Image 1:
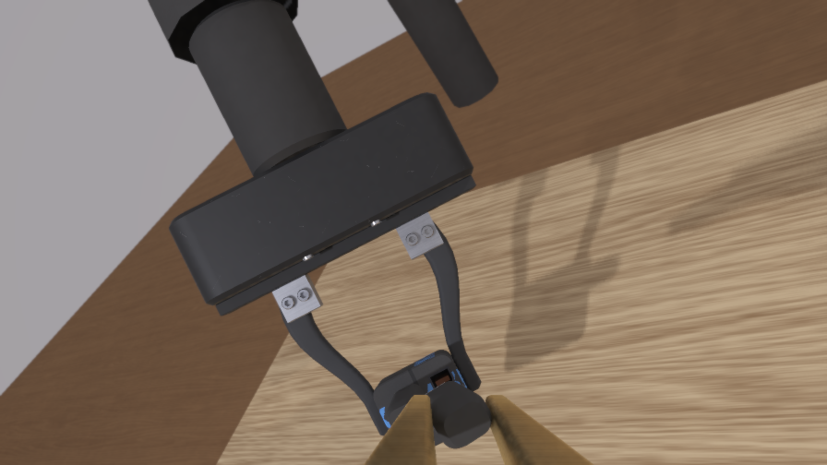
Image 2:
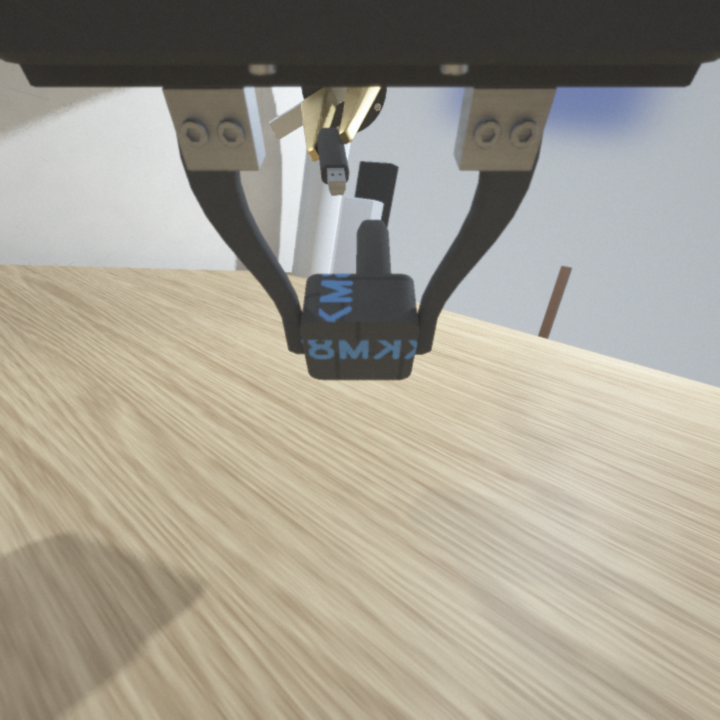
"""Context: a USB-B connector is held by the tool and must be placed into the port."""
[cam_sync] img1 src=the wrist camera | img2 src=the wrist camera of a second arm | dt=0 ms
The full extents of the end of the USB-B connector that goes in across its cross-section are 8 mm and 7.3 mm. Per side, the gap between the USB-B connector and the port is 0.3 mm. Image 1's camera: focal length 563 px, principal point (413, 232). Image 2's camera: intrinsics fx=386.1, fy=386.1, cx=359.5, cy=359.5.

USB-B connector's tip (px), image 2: (337, 188)
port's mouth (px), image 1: (442, 381)
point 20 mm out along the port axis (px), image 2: (332, 259)
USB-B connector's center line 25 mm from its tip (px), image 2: (333, 161)
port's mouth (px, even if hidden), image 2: (329, 294)

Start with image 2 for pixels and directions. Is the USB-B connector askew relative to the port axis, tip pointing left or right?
right

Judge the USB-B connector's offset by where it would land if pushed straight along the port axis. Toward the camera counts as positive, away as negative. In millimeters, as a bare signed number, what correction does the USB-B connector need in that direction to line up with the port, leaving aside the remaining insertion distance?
-4

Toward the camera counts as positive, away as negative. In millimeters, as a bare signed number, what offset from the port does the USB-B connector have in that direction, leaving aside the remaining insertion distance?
4
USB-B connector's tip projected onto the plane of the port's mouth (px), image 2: (330, 287)
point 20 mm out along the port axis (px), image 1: (443, 387)
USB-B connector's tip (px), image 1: (439, 398)

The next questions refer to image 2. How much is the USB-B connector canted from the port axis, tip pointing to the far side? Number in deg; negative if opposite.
-1

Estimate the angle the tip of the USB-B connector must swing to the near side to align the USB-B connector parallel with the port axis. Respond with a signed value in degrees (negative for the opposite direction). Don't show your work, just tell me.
-1

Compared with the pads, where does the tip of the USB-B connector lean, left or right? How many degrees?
4° right
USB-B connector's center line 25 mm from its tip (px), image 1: (450, 408)
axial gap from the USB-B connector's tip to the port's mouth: 66 mm
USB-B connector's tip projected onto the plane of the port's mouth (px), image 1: (438, 373)

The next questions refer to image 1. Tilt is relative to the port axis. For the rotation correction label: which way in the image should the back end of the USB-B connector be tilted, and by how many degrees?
Left, 6°

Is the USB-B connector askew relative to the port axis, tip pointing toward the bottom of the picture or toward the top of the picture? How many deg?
3° down

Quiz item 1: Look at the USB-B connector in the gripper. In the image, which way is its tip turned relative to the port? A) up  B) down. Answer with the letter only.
B
